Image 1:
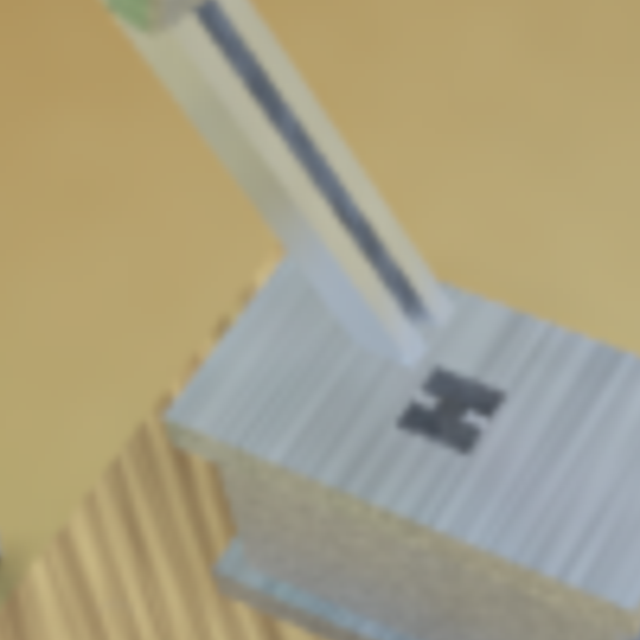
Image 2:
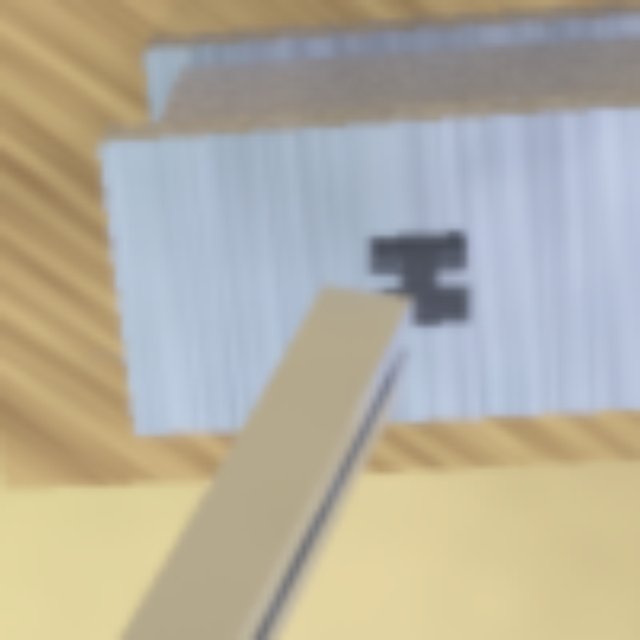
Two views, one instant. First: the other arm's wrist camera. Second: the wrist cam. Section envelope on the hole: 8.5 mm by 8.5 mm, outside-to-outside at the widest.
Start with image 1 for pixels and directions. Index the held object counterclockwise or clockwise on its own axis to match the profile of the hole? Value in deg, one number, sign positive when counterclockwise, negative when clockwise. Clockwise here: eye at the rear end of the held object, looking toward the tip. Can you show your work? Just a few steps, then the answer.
Across its tip, its midline runs from (385, 356) to (427, 297)
Matched to the hole, that would run from (388, 357) to (423, 296)
So it's rolled about 7° clockwise
Answer: 7
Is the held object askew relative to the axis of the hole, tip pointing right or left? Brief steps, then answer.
Tip at (406, 326)
30 mm back along its center line: (273, 137)
If it were straight, that would be at (369, 118)
The difference has a component of 99.2 px left
At about 11.32 px/mm, that's 99.2 / 11.32 = 8.8 mm
Its rear end leans asin(8.8 / 30) = 17° that way, so its tip points right
Answer: right
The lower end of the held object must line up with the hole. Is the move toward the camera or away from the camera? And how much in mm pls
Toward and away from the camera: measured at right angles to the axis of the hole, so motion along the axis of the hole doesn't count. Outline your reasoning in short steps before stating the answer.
Image 1: tip at (406, 326), hole at (451, 409)
Image 2: tip at (366, 330), hole at (419, 280)
Let g be the gap along the axis, d the offset away from image 1's camera, and s the offset to the right in image 1
s ≈ -3.0 mm
In image 1 it looks 8.8 mm out along the axis: 0.6 g + 0.8 d + 0.01 s = 8.8
In image 2 it looks 4.3 mm out along the axis: 0.37 g - 0.67 d - 0.65 s = 4.3
Solving: g = 11.2 mm, d = 2.7 mm
Answer: toward, 2.7 mm
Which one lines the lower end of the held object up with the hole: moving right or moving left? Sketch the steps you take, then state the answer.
Tip at (406, 326), hole at (451, 409)
Gap along the axis ≈ 11.2 mm
Pushed straight in, it lands at (418, 394)
Its miss has a component of 29.9 px left
Scale that way ≈ 9.82 px/mm
Offset = 29.9 / 9.82 = 3.0 mm
Answer: right
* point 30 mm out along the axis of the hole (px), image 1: (420, 217)
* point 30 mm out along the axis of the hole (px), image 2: (410, 428)
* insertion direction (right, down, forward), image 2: [0.18, -0.35, 0.92]
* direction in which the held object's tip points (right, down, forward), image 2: [0.39, -0.50, 0.77]
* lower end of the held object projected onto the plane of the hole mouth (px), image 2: (372, 279)
